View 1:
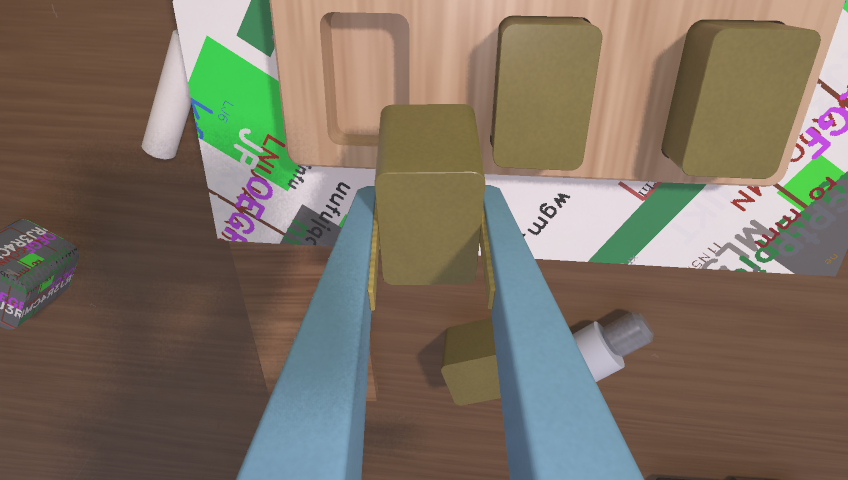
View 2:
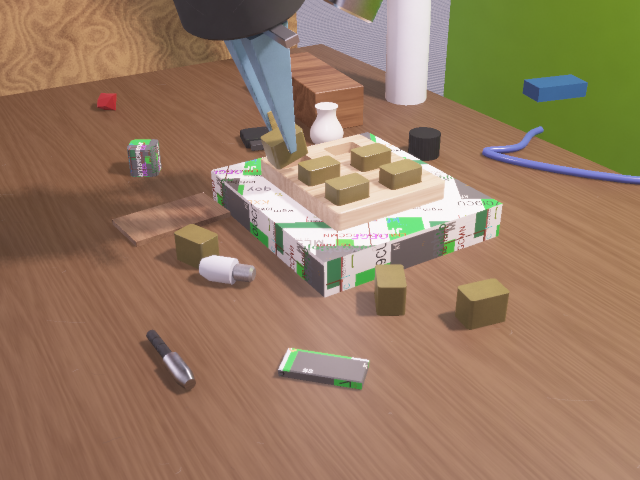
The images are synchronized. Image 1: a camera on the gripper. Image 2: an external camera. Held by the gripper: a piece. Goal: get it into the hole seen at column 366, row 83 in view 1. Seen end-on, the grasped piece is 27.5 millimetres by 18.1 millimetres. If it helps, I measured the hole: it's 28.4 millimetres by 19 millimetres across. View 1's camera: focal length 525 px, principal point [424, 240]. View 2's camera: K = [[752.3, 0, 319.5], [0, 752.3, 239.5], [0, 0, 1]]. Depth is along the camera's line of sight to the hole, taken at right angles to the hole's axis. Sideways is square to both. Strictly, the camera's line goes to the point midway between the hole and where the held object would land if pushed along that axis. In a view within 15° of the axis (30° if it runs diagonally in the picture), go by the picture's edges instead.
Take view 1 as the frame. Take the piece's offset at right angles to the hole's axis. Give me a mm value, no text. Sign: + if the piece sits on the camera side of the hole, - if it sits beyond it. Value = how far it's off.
-4.0
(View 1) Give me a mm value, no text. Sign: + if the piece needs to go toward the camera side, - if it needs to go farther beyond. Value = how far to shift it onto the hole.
4.0
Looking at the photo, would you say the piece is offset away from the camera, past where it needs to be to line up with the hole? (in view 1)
Yes
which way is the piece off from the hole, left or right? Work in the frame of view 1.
right
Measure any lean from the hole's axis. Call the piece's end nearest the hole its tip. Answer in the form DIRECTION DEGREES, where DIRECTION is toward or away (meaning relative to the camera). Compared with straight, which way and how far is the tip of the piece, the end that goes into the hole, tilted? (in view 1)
toward 12
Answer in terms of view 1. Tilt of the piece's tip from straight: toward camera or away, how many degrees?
Toward, 12°
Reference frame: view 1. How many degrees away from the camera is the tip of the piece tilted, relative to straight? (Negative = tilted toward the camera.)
-12°
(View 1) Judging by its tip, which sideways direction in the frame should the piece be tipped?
Right
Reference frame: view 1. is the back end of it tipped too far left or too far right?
right
